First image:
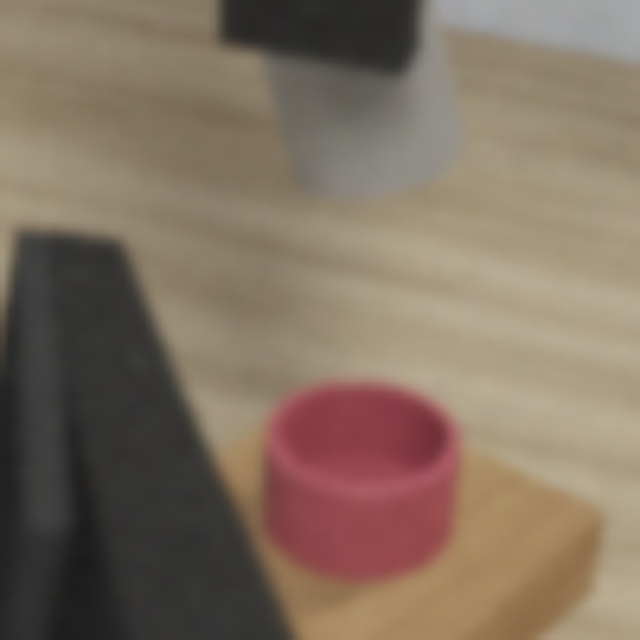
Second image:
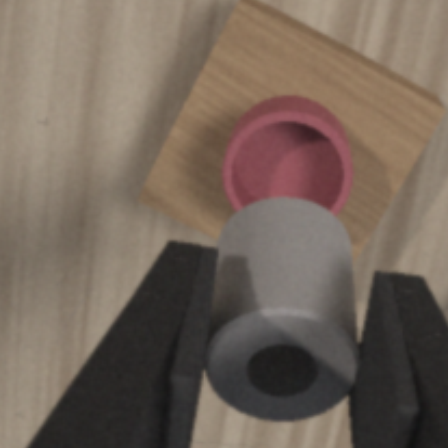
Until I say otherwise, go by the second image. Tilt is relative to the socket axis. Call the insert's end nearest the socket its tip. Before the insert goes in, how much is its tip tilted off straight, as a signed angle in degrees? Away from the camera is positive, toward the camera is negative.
-14°

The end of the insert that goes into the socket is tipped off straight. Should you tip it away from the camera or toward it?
away

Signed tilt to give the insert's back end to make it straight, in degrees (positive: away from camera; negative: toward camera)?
-14°
